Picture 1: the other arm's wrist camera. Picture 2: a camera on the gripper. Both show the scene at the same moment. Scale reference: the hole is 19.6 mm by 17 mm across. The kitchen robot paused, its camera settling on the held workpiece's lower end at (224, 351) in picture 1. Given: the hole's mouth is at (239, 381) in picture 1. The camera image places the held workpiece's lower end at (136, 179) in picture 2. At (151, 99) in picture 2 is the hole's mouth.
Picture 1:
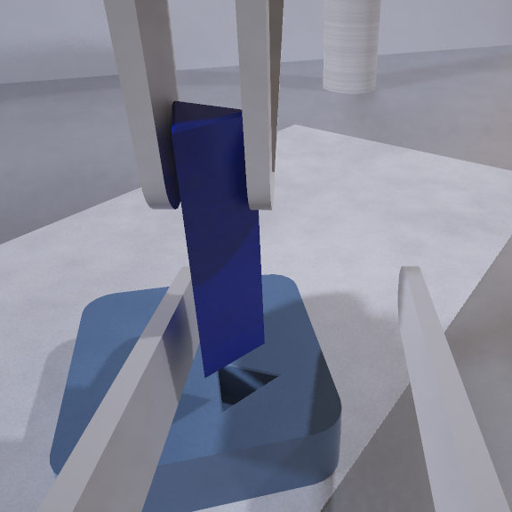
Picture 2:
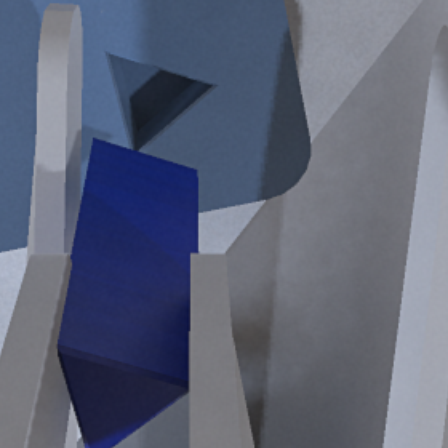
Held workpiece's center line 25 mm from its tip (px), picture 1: (216, 273)
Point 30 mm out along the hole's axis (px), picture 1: (232, 297)
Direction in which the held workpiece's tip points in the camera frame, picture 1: [-0.03, 0.84, 0.54]
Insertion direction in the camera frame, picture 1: [-0.02, 0.87, 0.49]
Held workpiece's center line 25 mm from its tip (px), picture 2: (129, 249)
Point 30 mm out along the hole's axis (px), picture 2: (144, 158)
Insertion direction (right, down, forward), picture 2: [0.01, -0.39, 0.92]
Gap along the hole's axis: 19 mm
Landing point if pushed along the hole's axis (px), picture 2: (141, 141)
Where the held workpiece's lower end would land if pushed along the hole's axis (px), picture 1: (229, 402)

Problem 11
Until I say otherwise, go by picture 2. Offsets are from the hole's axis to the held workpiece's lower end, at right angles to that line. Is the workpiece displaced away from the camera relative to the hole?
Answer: Yes

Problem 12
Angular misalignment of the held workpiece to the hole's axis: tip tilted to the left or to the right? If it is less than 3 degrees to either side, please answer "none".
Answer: none

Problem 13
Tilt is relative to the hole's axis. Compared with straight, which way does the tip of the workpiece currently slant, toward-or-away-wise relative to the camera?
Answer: Toward the camera

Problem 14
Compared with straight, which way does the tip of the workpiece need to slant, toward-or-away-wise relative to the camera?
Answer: Away from the camera

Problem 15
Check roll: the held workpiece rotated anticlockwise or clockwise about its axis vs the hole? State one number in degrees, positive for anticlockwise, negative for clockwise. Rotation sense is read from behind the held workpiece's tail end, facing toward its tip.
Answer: -1.2
